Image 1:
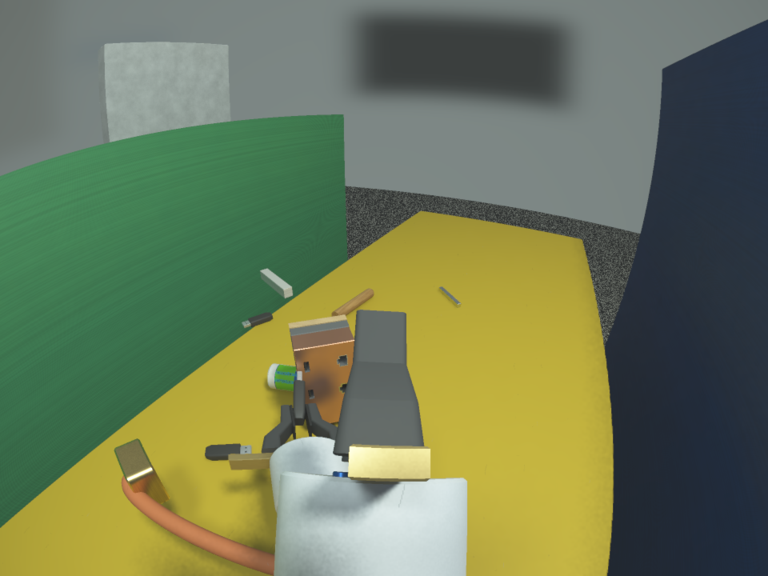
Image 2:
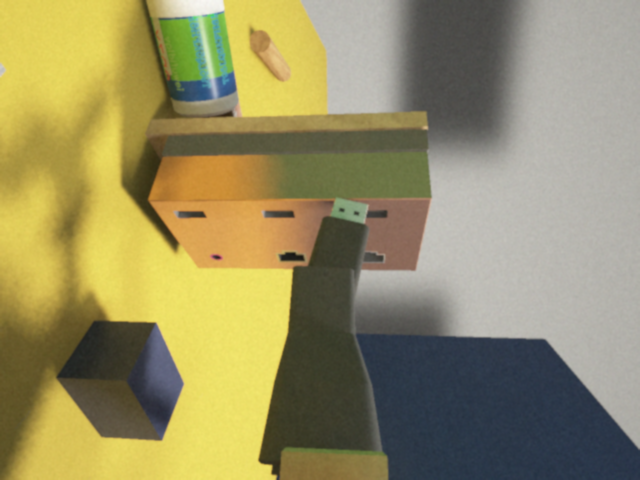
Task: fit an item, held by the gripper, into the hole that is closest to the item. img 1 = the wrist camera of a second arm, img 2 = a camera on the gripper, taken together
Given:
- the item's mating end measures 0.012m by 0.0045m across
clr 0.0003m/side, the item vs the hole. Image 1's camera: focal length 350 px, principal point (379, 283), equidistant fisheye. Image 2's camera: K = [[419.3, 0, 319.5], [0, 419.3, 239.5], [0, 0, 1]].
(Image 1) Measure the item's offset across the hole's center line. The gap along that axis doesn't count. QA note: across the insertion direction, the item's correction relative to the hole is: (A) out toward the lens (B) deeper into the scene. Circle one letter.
A

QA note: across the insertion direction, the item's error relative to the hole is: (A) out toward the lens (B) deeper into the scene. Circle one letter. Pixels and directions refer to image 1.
B

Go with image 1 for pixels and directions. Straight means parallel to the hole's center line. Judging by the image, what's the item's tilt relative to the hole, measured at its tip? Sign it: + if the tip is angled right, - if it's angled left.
10°

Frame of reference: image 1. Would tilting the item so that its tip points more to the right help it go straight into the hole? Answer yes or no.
no

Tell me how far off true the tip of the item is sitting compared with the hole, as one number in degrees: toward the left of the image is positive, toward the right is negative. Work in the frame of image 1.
-10°

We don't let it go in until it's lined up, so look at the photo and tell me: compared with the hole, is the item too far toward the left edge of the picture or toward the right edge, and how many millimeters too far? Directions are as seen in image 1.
Toward the left edge, 8.1 mm

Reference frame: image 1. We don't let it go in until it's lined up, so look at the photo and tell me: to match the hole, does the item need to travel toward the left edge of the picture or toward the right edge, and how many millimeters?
Toward the right edge, 8.1 mm

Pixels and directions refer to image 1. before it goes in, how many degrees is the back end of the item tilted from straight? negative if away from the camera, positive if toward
-9°

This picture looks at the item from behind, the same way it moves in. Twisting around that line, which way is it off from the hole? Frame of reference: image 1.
Clockwise.
